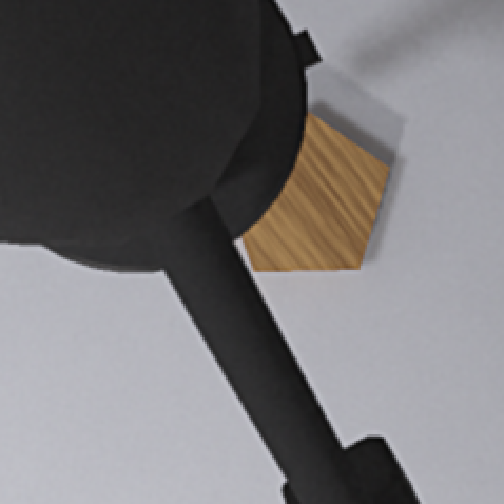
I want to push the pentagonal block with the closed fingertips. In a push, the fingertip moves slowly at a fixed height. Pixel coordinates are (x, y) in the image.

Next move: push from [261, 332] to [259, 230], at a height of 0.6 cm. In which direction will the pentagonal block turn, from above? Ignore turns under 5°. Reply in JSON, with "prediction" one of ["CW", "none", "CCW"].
{"prediction": "CW"}
